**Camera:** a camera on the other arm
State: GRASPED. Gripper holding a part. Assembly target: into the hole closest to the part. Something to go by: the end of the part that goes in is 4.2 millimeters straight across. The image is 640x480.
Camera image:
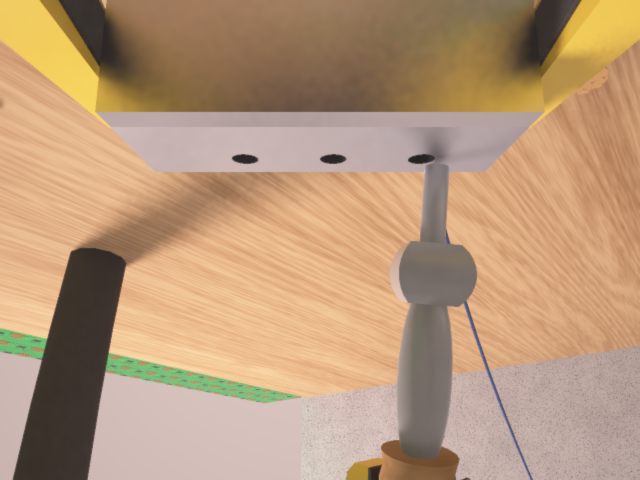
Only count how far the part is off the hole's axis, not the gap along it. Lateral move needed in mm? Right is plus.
-3 mm
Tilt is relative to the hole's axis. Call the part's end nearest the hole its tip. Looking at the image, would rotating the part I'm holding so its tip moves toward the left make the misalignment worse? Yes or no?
No
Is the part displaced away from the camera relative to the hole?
Yes
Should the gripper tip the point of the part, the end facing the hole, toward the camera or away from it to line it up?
Away from it
